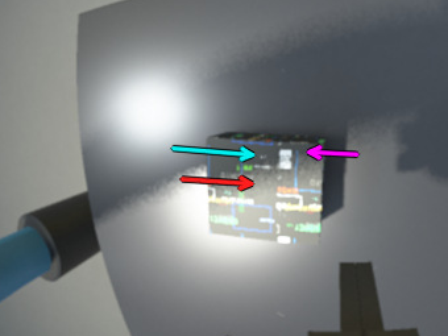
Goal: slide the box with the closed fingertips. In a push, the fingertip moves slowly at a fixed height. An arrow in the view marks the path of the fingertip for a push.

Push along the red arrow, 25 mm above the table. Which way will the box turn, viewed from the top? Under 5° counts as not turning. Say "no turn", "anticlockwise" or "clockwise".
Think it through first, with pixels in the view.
The push goes from (182, 179) to (251, 183).
In the view, it goes mostly right.
The center of mass is at (268, 184).
The push's line passes through the center of mass.
Pushing right, through the center of mass, slides it with almost no turn.
Answer: no turn
